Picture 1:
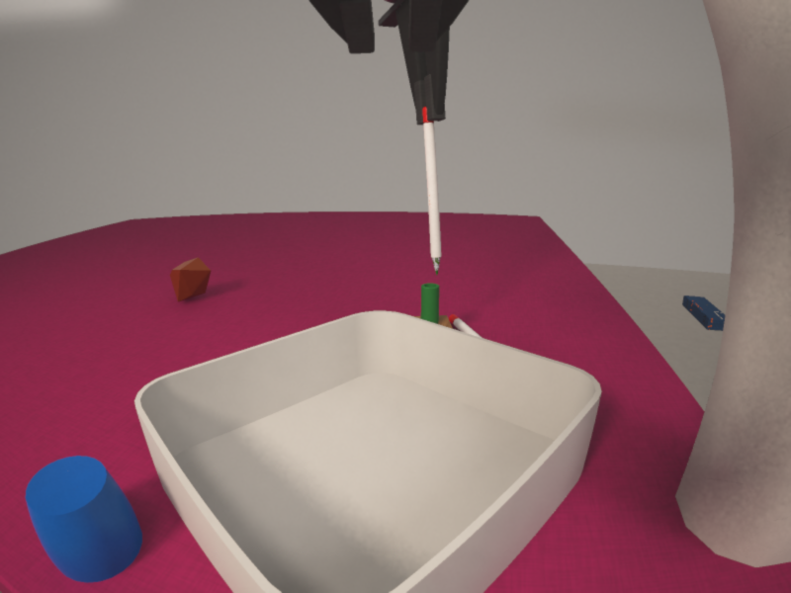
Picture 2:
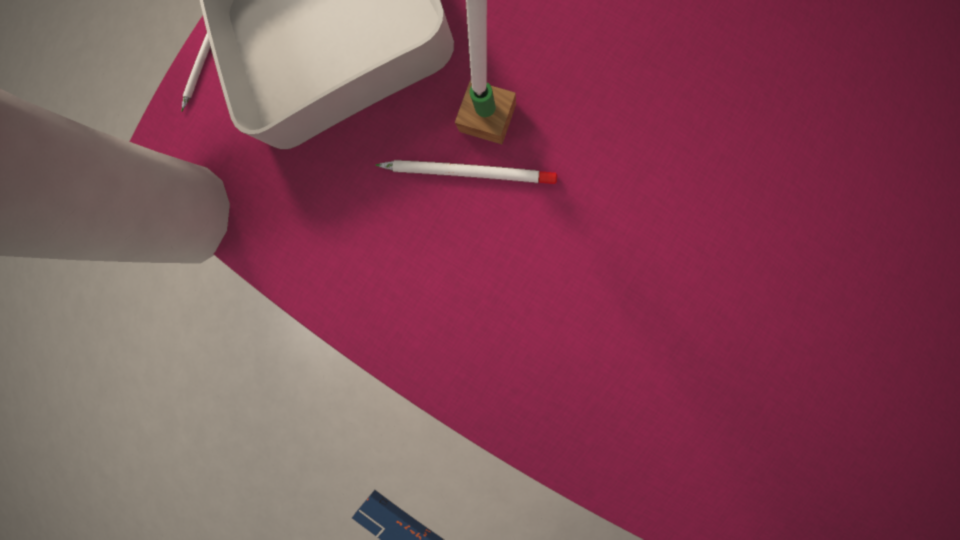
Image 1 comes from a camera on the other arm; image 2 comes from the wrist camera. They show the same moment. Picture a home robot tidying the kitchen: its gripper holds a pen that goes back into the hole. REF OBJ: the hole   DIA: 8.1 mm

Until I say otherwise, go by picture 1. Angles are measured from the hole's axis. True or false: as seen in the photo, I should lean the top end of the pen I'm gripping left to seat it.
False
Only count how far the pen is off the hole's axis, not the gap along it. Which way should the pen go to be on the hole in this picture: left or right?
left
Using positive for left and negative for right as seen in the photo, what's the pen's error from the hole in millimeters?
-4.5 mm
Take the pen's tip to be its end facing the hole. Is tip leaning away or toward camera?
toward
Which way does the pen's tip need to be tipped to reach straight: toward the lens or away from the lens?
Away from the lens, by 4°.
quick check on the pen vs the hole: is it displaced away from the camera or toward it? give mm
away from the camera, 2.0 mm
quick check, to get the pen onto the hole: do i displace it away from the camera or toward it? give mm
toward the camera, 2.0 mm
